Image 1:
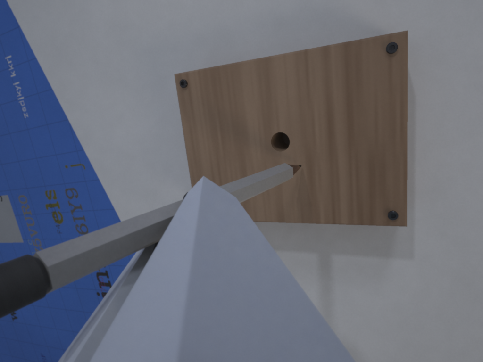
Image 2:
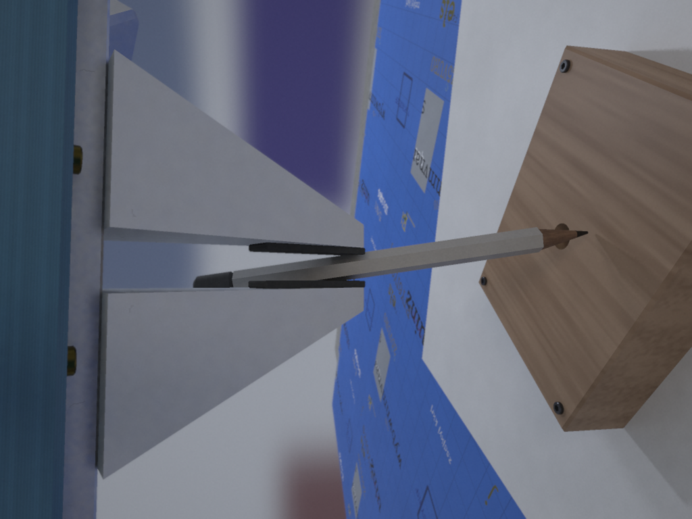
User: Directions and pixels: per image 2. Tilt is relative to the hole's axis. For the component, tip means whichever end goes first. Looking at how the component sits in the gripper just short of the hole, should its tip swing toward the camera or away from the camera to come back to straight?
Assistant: Its tip should swing 8° away from the camera.

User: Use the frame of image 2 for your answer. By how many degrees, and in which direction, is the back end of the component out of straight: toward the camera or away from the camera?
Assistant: 8°, away from the camera

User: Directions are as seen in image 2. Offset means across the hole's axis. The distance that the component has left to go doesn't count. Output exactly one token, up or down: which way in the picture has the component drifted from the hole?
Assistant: up

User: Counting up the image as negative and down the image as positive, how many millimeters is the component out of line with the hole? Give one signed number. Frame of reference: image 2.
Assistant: -1 mm

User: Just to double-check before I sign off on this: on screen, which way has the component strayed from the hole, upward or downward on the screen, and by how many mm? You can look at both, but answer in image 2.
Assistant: Upward, 1 mm

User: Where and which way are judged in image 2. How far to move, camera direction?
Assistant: 14 mm away from the camera.

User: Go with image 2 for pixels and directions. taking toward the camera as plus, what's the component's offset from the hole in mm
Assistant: +14 mm

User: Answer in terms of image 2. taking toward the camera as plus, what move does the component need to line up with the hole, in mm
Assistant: -14 mm

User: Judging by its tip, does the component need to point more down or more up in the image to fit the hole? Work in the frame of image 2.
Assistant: down
